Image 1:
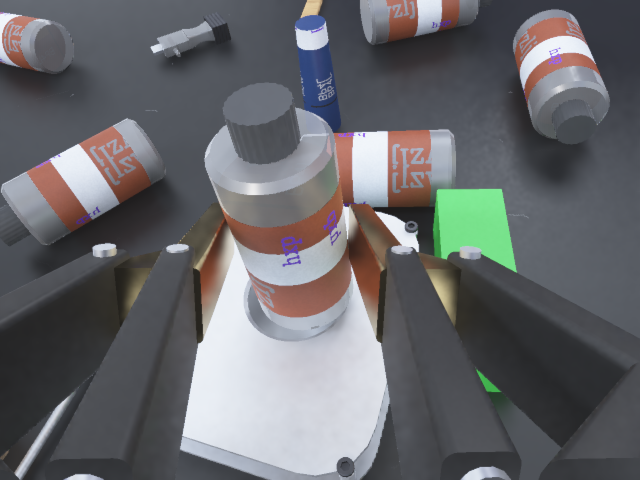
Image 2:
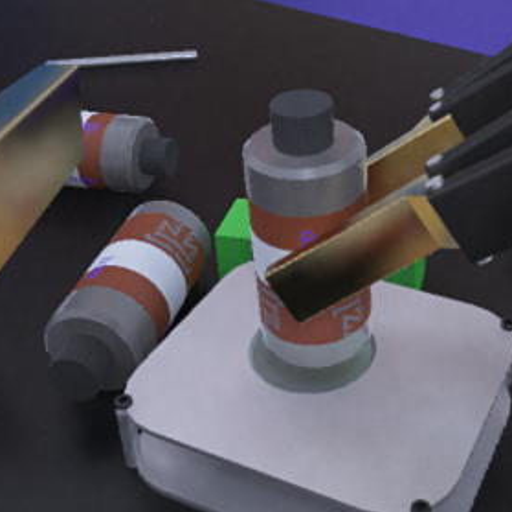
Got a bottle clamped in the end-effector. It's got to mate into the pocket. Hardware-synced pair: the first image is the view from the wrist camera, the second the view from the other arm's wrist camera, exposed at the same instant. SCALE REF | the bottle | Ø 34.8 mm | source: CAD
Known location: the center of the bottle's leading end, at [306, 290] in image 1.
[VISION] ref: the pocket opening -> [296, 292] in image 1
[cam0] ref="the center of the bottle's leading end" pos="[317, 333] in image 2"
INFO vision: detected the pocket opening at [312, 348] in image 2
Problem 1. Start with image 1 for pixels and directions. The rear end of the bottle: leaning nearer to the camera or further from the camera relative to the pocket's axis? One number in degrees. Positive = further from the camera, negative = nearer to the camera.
1.0
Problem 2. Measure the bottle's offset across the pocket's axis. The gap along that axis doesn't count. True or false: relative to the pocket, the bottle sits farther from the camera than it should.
False
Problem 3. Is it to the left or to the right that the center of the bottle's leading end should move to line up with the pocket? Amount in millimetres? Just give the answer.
4 mm left
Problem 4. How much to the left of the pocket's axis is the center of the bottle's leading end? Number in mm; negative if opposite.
-4
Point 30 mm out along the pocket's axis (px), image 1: [282, 242]
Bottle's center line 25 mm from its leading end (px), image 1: [295, 248]
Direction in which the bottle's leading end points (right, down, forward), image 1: [0.12, 0.63, 0.76]
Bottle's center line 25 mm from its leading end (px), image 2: [313, 269]
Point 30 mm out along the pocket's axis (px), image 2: [308, 270]
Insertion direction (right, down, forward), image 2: [0.02, 0.88, 0.47]
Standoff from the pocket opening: 2 mm
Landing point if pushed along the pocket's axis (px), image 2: [318, 339]
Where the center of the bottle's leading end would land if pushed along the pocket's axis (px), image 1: [307, 294]
